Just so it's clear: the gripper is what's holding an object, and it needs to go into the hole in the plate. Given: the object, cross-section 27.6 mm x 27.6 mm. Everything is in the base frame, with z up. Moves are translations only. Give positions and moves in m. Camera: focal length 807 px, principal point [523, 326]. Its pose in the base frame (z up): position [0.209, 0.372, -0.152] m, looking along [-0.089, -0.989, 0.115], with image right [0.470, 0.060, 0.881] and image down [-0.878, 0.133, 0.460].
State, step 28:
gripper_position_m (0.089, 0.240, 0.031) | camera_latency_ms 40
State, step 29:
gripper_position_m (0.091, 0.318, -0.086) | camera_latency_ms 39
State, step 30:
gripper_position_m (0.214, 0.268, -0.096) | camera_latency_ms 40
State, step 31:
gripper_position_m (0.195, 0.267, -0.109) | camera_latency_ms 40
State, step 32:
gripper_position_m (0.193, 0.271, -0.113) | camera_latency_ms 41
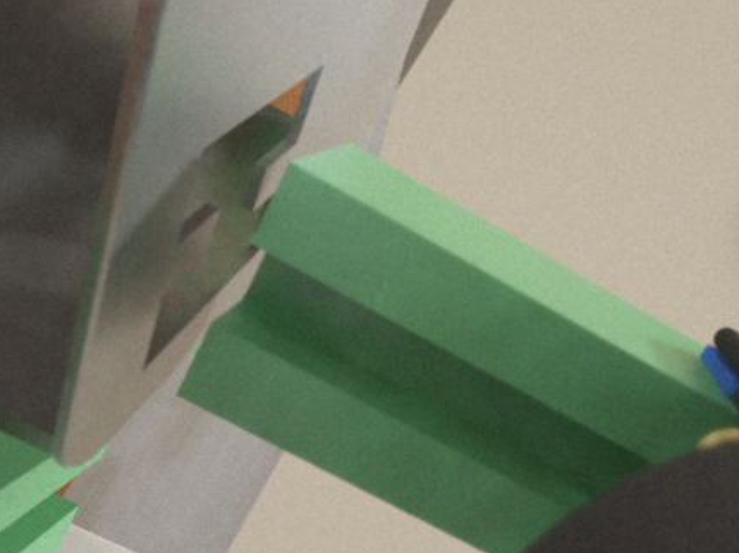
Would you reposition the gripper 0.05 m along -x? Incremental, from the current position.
(-0.050, 0.000, 0.000)
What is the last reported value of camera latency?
41 ms
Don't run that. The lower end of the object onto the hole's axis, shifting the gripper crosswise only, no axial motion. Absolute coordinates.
(0.195, 0.268, -0.113)
